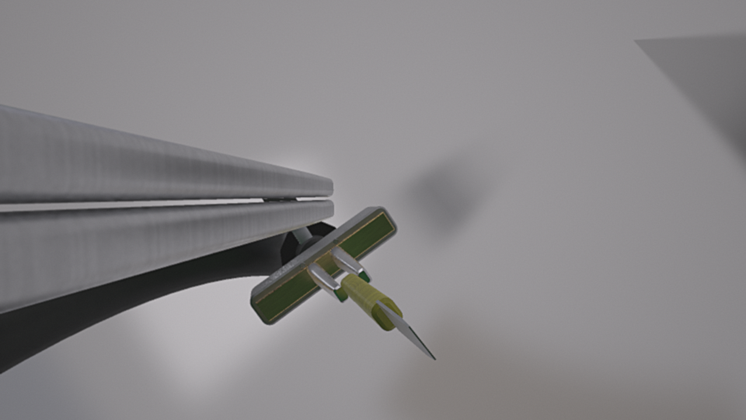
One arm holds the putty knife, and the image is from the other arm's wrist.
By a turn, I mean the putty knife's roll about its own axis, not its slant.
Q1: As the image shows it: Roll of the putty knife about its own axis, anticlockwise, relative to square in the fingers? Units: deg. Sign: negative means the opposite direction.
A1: +4

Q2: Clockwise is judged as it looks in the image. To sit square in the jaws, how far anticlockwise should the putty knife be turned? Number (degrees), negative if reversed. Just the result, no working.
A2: -4

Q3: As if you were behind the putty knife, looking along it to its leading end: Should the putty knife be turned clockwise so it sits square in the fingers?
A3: no
